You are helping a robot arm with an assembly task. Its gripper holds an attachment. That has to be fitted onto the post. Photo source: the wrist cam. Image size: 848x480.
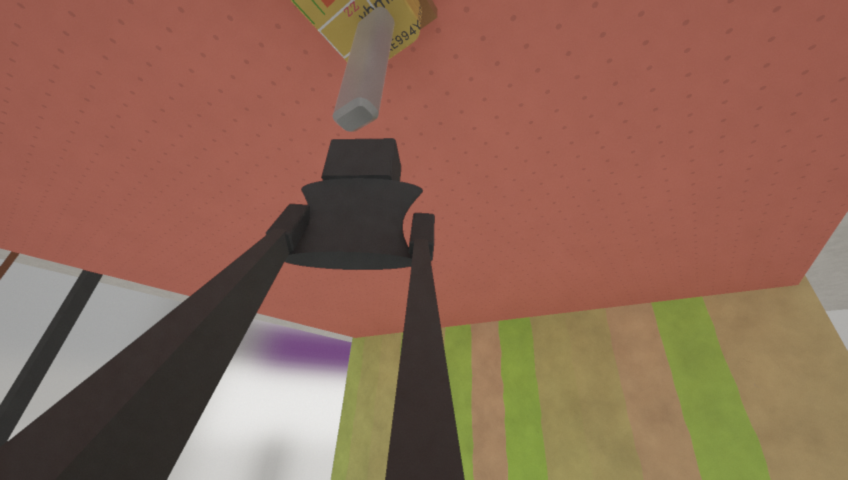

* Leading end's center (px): (367, 154)
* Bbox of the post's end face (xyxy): [337, 106, 371, 131]
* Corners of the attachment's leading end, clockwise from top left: (329, 138), (395, 137), (402, 169), (343, 169)
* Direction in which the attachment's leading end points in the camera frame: [0.05, -0.88, 0.48]
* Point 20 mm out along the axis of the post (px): (345, 158)
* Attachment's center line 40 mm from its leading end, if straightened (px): (350, 249)
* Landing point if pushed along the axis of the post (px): (372, 129)
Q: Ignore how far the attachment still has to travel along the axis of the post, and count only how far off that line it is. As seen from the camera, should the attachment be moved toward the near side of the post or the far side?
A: near
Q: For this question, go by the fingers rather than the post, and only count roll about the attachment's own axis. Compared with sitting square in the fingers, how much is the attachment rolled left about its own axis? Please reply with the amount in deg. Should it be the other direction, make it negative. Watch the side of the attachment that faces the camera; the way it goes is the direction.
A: 6
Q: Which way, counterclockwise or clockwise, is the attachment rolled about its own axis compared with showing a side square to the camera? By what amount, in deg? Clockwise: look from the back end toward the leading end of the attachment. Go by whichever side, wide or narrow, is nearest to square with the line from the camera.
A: Counterclockwise, 20°
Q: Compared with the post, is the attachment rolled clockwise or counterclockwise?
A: Clockwise
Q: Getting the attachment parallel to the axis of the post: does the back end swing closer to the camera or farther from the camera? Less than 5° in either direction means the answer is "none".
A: none
